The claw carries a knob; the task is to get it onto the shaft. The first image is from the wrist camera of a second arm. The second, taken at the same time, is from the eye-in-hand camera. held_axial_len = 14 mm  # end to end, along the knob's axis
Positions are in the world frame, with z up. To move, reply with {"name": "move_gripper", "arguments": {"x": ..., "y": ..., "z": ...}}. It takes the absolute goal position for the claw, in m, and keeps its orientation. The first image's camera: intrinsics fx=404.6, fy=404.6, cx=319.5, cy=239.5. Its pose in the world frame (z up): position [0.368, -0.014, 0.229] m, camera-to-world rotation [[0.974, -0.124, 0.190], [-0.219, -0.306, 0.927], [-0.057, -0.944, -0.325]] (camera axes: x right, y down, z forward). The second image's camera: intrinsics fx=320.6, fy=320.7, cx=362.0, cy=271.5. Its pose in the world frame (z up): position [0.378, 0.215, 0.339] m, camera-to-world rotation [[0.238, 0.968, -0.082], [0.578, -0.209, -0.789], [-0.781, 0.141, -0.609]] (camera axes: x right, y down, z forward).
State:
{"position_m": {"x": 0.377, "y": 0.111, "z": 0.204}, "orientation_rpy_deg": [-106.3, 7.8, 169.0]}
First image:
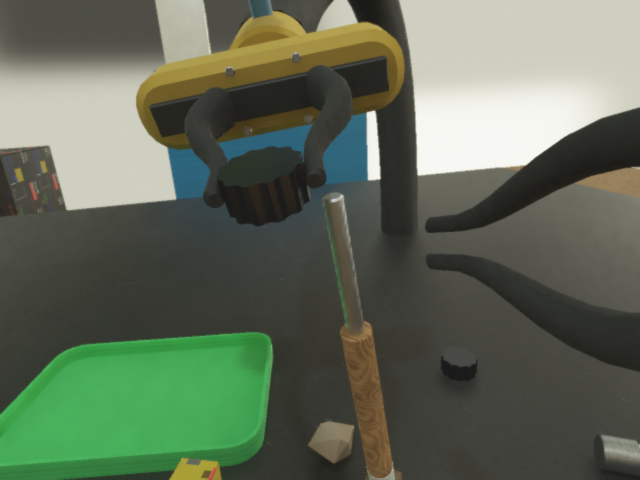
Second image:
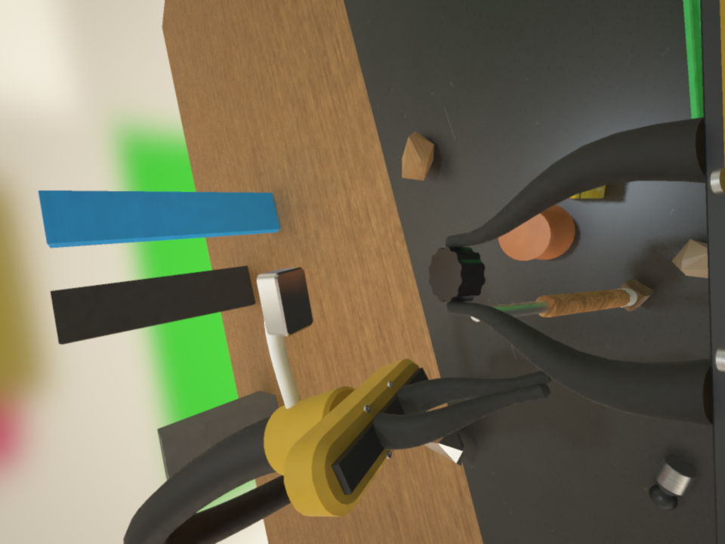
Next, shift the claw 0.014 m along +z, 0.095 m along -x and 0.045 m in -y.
{"name": "move_gripper", "arguments": {"x": 0.282, "y": 0.066, "z": 0.218}}

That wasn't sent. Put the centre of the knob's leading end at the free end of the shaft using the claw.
{"name": "move_gripper", "arguments": {"x": 0.398, "y": 0.110, "z": 0.204}}
